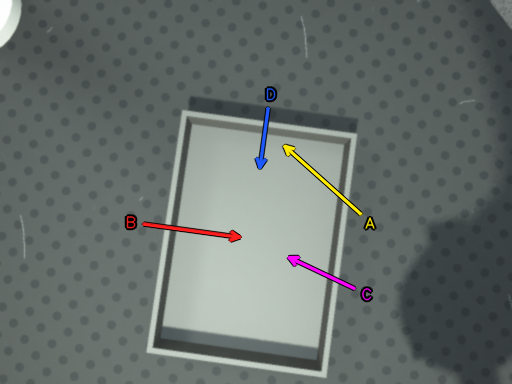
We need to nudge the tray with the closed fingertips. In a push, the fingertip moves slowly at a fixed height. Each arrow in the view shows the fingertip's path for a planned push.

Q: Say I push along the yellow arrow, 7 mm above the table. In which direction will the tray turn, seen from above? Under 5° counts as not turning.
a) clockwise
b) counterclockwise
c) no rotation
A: b
